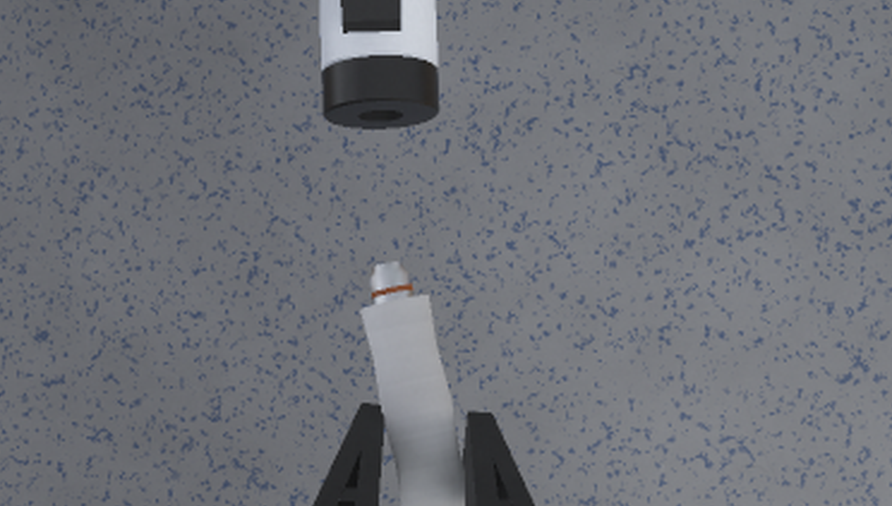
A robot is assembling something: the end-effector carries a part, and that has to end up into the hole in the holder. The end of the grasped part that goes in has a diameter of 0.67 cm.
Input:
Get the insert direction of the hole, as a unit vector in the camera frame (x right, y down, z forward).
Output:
[-0.03, -0.99, 0.10]
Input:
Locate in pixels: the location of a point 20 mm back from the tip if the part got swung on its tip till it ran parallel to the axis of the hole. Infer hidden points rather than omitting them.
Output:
[390, 391]
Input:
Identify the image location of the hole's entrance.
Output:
[381, 115]
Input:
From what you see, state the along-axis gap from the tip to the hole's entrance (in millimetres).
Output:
25
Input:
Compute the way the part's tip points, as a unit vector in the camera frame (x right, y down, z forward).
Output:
[-0.20, -0.97, 0.14]
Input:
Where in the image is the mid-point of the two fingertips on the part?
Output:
[424, 432]
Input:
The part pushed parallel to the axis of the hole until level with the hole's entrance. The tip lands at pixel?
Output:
[381, 114]
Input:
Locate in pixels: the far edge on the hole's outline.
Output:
[381, 121]
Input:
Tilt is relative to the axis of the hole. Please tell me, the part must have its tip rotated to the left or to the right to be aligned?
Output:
To the right.
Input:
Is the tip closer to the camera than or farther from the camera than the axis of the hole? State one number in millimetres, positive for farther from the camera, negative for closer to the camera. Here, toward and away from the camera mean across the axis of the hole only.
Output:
-1
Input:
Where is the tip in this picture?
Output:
[386, 265]
